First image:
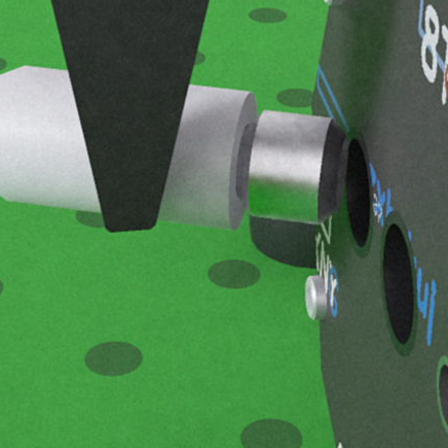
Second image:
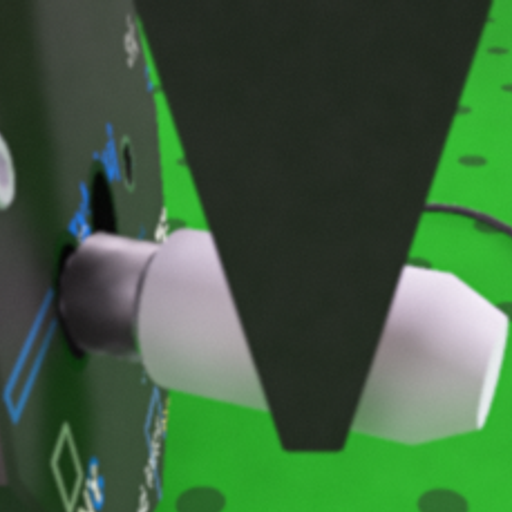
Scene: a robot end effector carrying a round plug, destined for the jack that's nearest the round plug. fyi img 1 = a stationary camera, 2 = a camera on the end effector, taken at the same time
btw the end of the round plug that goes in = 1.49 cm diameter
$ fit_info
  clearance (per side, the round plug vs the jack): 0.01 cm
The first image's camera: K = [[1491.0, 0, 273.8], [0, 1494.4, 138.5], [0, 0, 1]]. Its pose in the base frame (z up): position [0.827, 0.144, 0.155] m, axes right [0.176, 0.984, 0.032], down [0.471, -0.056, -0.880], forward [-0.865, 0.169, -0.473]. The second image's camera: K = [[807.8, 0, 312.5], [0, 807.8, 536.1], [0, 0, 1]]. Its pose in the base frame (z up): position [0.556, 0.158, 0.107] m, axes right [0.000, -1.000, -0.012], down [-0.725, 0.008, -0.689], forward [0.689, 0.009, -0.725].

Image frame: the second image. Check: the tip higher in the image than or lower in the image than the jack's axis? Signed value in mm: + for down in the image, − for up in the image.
-1.4
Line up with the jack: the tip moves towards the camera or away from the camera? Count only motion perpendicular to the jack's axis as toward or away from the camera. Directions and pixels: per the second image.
Away
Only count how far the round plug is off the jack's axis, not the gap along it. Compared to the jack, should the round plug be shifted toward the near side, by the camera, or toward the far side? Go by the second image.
Toward the far side, 2.4 mm.
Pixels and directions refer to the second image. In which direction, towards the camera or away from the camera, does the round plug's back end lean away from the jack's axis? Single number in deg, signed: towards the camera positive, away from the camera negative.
18
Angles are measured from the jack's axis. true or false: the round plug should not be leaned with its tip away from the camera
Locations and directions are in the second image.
true
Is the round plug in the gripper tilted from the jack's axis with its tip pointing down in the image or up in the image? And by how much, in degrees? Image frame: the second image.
Up, 10°
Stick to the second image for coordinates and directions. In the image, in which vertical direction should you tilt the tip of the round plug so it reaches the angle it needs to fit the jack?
Down
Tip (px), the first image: [342, 173]
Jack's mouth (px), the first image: [357, 192]
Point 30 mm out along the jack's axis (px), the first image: [141, 206]
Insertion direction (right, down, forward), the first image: [0.98, -0.06, 0.17]
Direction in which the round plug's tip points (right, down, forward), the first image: [0.98, 0.12, -0.15]
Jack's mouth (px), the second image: [74, 302]
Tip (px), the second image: [83, 291]
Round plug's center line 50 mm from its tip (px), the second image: [459, 367]
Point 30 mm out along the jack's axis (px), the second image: [298, 299]
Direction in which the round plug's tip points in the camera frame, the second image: [-0.93, -0.25, 0.26]
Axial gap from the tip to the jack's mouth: 2.0 mm
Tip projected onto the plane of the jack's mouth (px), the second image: [68, 291]
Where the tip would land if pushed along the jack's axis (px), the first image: [356, 172]
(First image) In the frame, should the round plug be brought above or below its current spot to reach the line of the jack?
Below
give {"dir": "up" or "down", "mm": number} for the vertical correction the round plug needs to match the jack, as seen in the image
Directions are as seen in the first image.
{"dir": "down", "mm": 2.8}
